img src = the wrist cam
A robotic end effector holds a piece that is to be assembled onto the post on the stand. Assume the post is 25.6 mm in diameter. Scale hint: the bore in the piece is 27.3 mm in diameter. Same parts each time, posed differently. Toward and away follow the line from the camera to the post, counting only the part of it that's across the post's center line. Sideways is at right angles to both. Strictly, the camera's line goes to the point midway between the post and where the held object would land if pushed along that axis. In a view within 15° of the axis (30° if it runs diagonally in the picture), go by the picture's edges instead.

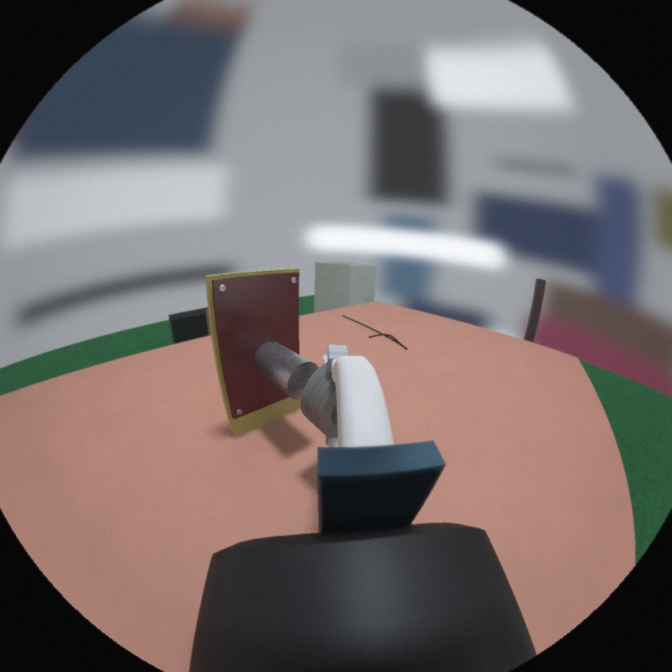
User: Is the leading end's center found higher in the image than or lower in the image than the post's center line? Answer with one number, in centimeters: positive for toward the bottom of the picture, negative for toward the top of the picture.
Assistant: -0.4

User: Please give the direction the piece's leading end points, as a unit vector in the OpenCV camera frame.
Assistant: [-0.67, -0.36, 0.65]

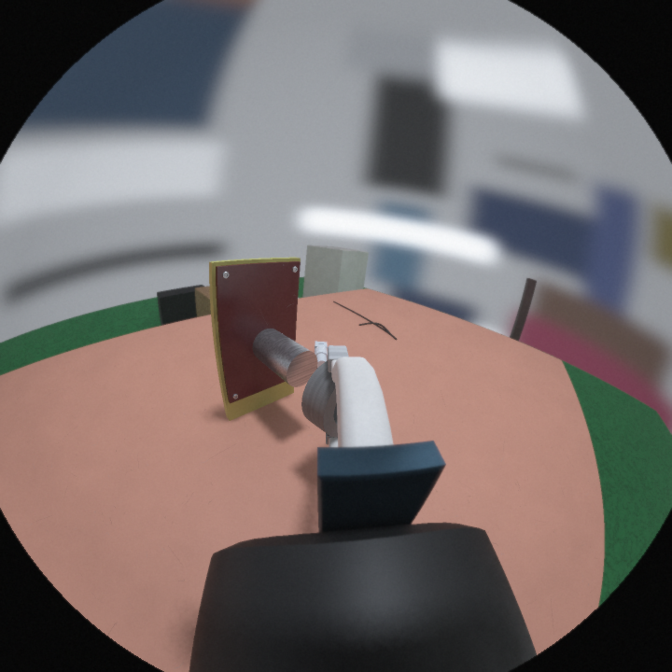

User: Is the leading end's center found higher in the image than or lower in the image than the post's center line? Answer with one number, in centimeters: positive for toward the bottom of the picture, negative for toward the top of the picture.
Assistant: 0.2

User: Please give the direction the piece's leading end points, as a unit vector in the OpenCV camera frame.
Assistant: [-0.71, -0.26, 0.65]

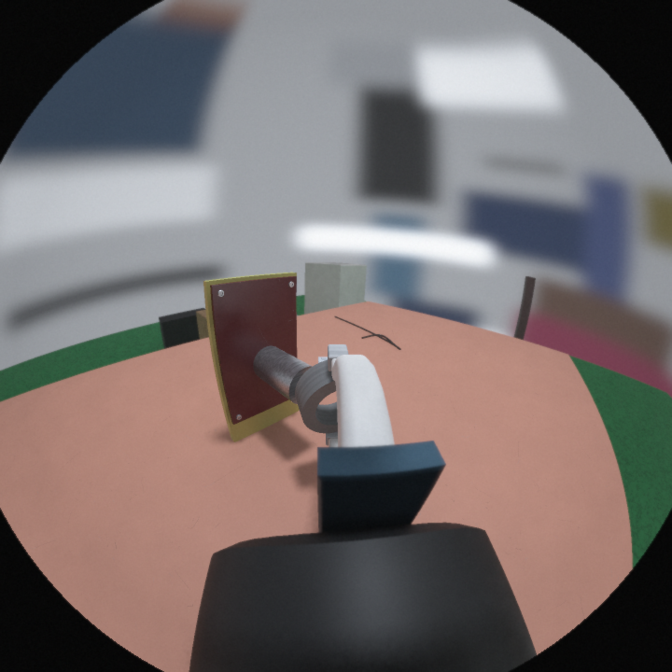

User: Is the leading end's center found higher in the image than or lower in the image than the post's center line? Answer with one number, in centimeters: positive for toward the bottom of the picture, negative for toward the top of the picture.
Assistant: -0.6

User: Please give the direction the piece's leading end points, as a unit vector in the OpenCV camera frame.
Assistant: [-0.34, -0.48, 0.81]

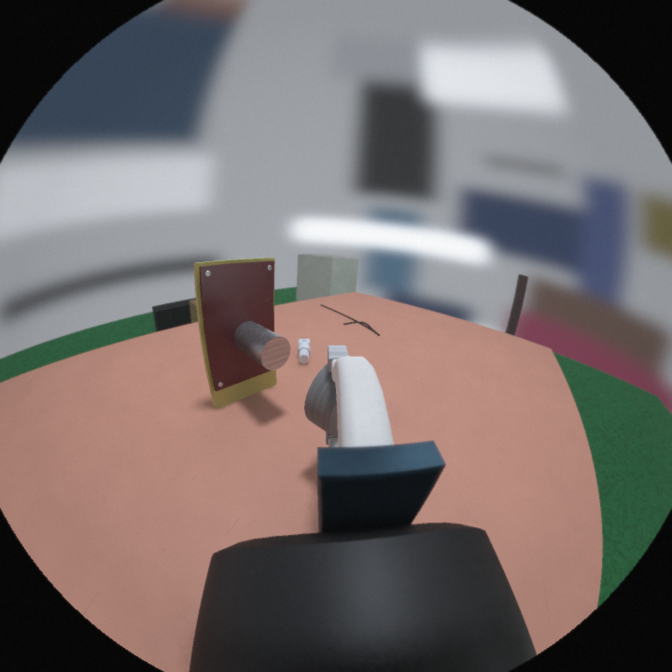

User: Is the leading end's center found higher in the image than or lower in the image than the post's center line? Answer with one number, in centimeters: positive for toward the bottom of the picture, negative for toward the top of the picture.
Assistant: 0.3

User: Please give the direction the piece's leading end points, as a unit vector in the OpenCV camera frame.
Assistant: [-0.78, -0.32, 0.54]

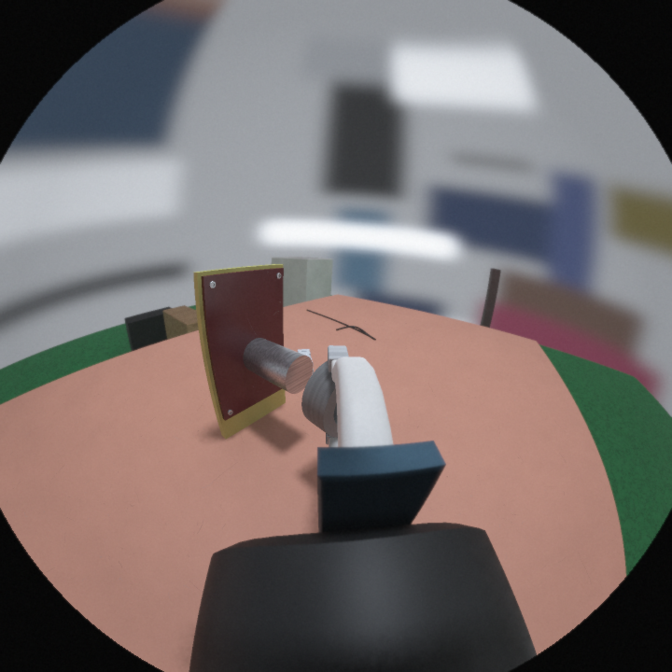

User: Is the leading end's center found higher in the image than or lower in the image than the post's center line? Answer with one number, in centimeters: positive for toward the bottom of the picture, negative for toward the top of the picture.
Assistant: 0.1

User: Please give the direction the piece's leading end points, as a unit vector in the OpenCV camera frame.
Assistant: [-0.71, -0.26, 0.65]

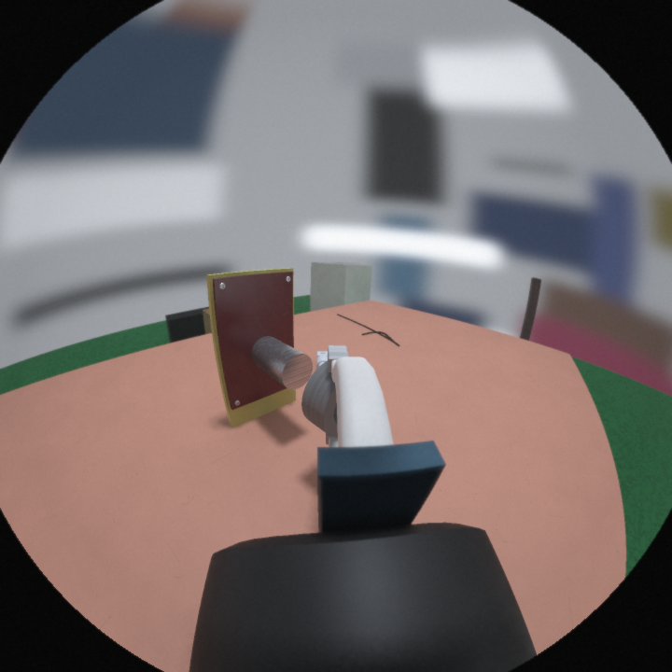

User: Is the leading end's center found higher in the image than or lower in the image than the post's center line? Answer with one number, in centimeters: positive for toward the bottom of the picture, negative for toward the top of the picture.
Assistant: 0.0

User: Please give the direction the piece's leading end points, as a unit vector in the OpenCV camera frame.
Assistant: [-0.71, -0.26, 0.65]

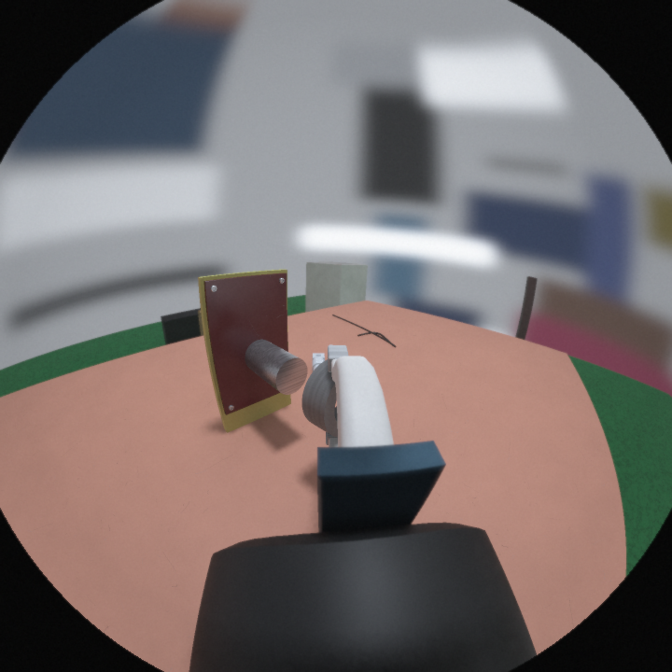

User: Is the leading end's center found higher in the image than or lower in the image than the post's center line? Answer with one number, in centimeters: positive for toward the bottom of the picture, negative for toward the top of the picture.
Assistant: -0.4

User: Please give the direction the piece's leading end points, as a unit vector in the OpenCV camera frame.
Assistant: [-0.73, -0.18, 0.67]

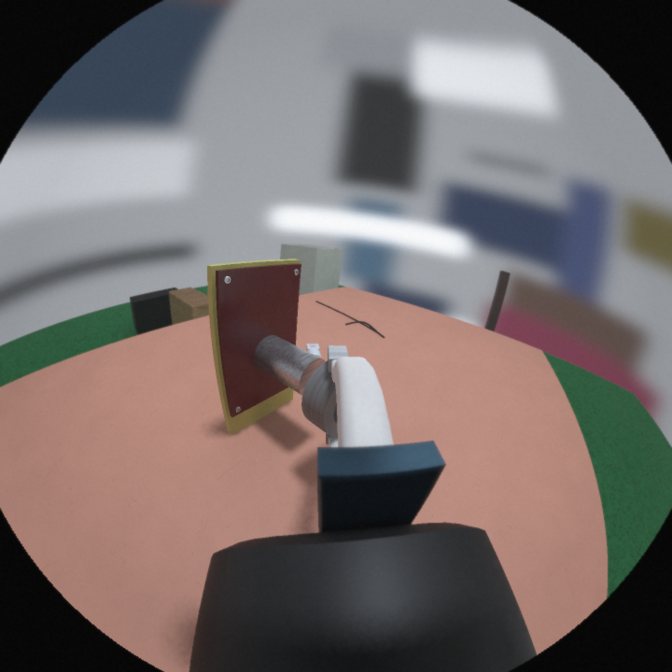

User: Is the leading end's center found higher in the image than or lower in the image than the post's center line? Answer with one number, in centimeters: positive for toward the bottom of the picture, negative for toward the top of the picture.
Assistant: 0.2

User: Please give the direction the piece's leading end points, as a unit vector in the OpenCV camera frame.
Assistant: [-0.71, -0.26, 0.65]
